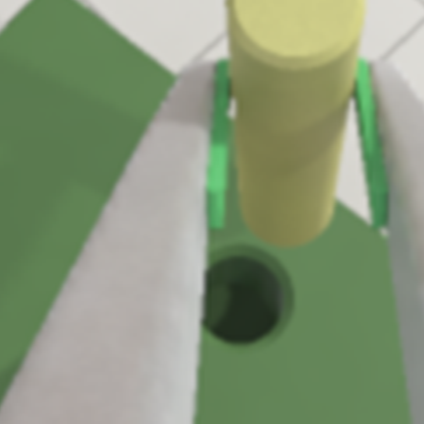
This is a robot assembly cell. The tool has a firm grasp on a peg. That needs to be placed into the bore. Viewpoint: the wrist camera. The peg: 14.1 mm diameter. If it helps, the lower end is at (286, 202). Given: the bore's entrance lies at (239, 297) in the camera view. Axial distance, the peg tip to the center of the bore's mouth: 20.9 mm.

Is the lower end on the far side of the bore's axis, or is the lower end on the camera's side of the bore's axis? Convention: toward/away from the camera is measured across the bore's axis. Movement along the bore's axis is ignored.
Far side
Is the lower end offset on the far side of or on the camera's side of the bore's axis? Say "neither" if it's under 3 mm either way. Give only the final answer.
Far side
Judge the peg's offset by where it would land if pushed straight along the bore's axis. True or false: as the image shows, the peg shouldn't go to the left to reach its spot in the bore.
False
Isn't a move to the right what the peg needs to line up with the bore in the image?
No
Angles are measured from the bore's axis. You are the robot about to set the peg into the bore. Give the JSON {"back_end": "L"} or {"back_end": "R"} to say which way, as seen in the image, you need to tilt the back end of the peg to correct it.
{"back_end": "R"}
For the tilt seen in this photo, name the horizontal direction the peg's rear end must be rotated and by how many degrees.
Right, 4°
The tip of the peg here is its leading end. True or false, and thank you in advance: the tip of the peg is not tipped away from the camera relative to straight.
False
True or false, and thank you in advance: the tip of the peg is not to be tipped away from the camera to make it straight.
True
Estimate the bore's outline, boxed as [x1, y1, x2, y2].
[194, 253, 284, 343]
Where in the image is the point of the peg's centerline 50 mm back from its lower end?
(291, 100)
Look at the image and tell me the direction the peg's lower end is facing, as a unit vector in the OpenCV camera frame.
[0.00, 0.39, 0.92]
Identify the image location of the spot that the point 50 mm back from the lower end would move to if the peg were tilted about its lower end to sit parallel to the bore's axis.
(328, 76)
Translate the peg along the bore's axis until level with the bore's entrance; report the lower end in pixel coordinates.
(273, 240)
